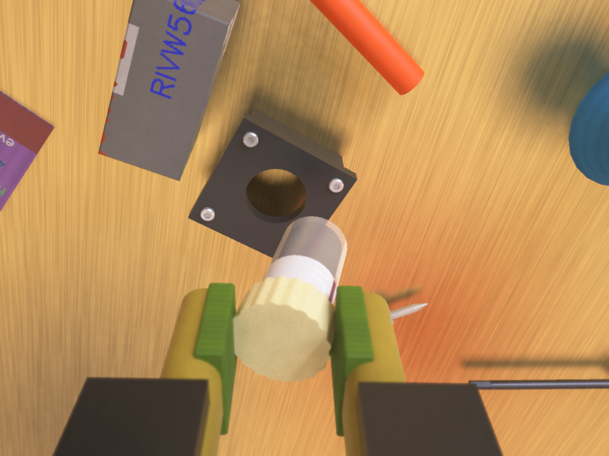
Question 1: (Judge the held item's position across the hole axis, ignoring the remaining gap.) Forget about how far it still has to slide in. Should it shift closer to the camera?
Yes

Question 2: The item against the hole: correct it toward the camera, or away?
toward the camera

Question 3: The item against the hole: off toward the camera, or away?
away

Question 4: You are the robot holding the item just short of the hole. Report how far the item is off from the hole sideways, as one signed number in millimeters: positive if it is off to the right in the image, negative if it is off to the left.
+13.4 mm

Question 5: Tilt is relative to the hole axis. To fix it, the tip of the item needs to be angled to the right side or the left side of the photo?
It needs to be angled to the left side.

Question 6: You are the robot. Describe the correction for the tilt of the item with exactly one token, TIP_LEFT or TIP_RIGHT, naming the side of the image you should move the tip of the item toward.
TIP_LEFT

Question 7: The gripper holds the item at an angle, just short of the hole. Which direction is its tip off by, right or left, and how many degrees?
Right, 13 degrees
